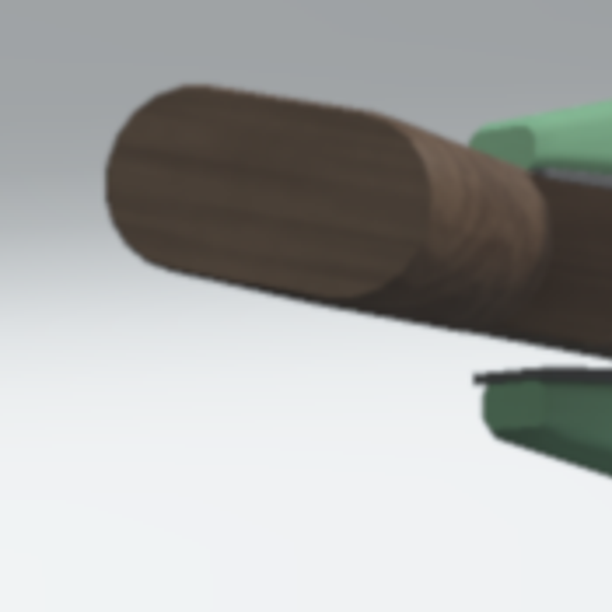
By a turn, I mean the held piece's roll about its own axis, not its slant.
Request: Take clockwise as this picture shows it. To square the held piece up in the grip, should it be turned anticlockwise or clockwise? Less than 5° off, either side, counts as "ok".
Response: anticlockwise
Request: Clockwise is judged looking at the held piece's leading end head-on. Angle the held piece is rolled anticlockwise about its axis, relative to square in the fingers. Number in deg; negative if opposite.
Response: -15
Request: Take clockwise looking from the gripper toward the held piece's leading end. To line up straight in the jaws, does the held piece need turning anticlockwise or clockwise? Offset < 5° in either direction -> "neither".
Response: clockwise
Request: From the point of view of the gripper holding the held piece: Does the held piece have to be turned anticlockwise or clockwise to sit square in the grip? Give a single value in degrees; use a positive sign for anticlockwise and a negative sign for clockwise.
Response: -15
